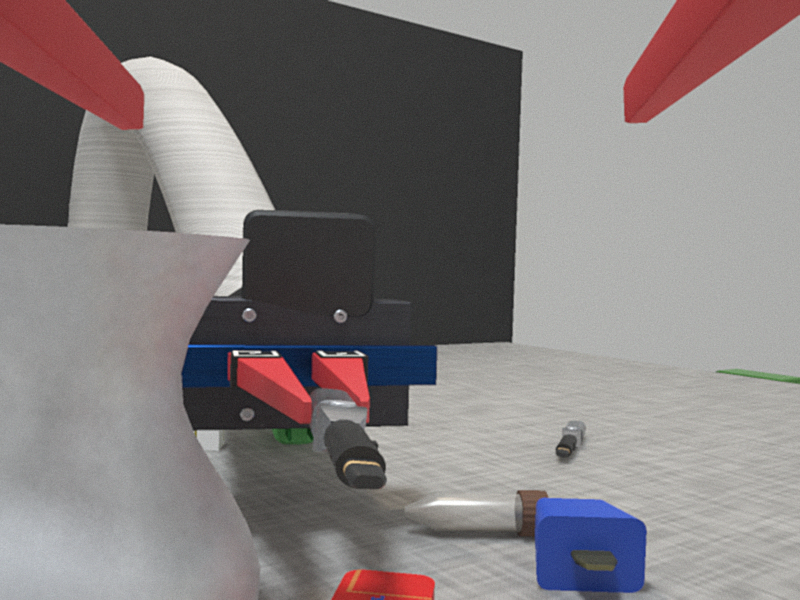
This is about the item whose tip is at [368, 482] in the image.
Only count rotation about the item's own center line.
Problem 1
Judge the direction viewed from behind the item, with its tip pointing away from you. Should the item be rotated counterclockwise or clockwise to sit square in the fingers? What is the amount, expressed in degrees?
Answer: 5.6 degrees clockwise
